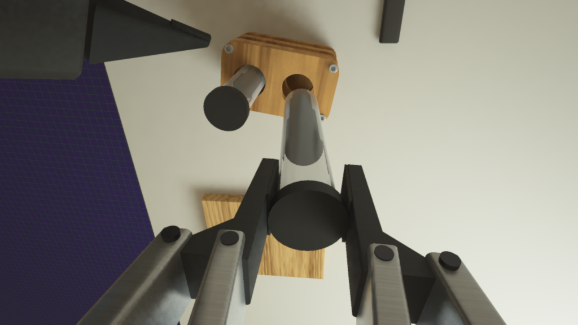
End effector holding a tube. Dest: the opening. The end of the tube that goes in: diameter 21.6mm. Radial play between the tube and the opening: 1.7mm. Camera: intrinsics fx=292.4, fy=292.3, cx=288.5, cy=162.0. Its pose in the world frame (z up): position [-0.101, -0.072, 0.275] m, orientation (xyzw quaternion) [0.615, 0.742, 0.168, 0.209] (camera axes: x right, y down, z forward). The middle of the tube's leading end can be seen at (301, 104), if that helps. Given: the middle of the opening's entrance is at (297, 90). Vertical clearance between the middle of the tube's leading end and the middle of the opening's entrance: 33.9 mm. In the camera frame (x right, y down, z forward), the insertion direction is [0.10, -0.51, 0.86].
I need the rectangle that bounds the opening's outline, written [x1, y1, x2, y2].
[280, 73, 313, 106]
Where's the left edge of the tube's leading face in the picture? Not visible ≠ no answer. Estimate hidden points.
(286, 101)
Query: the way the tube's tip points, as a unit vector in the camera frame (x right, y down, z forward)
[0.02, -0.51, 0.86]
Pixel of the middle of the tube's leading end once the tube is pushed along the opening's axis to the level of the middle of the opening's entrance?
(304, 89)
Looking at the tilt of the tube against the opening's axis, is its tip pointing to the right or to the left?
left
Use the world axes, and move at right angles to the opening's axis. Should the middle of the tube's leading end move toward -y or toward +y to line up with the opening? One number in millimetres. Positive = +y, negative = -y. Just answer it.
-4.9
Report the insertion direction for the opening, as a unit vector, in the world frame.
[0.00, 0.00, -1.00]
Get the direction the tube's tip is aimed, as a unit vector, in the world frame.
[0.01, -0.09, -1.00]
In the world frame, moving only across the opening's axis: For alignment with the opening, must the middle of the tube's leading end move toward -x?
no
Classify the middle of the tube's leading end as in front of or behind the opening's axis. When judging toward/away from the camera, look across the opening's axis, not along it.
in front
